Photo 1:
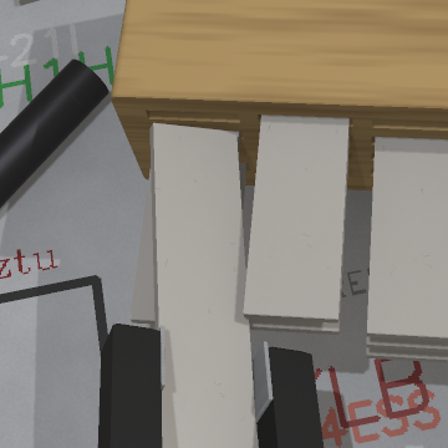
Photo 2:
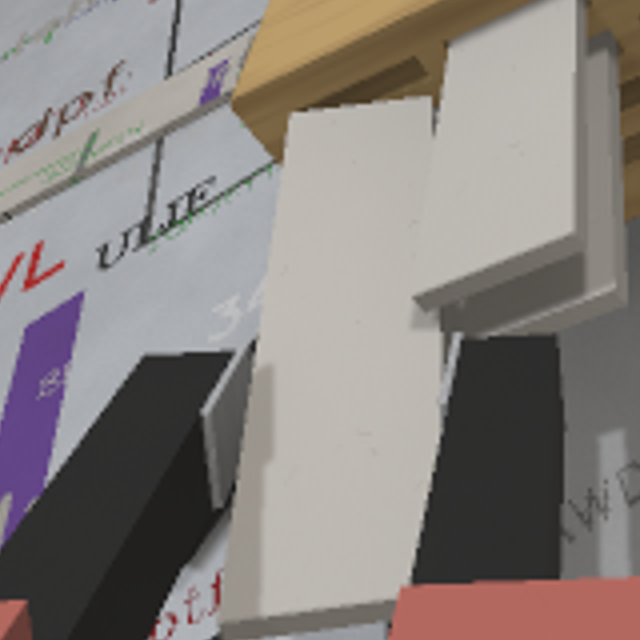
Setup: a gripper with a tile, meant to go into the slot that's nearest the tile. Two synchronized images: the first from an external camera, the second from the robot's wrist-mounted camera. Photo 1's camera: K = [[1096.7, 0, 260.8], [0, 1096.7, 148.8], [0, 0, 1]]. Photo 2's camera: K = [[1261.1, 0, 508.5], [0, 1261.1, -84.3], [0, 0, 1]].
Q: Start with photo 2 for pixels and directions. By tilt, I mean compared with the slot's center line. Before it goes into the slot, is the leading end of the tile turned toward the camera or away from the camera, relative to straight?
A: away
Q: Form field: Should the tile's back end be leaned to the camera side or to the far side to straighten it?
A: The back end should be leaned 6° to the far side.
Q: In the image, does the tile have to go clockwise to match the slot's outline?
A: No.
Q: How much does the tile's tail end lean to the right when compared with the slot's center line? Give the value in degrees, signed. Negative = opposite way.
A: +6
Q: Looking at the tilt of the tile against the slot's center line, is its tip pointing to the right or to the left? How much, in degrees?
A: Left, 6 degrees
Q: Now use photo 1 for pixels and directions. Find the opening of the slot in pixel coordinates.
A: [192, 116]
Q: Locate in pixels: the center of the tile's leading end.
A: [193, 129]
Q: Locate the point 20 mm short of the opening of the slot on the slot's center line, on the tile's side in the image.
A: [184, 187]
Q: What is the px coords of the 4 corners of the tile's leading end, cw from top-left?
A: [153, 122], [236, 131], [232, 137], [149, 128]
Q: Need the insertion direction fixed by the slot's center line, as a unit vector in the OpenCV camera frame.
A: [0.08, -0.90, 0.42]
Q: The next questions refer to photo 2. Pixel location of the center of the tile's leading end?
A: [362, 112]
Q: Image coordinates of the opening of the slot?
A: [360, 96]
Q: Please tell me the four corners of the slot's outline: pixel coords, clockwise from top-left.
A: [290, 113], [415, 55], [432, 78], [307, 135]
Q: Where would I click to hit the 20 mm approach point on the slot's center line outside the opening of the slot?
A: [339, 179]
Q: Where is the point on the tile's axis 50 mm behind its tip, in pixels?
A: [350, 339]
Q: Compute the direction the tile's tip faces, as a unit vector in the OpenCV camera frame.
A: [-0.08, -0.41, 0.91]
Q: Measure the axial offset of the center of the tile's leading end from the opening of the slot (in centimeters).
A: 0.34 cm
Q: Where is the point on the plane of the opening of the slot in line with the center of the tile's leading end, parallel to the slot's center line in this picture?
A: [365, 99]
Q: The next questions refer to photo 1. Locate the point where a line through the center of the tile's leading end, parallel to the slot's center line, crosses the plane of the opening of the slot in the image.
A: [195, 118]
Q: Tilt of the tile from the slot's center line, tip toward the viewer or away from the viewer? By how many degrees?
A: Away, 2 degrees
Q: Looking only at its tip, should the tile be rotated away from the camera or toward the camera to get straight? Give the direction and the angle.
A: Toward the camera, 2°
